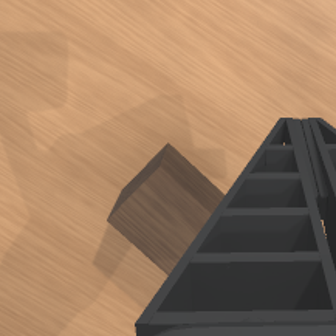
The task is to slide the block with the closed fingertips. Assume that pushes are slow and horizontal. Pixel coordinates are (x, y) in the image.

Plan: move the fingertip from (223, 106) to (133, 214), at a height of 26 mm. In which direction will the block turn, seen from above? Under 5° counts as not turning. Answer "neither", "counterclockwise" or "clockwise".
counterclockwise
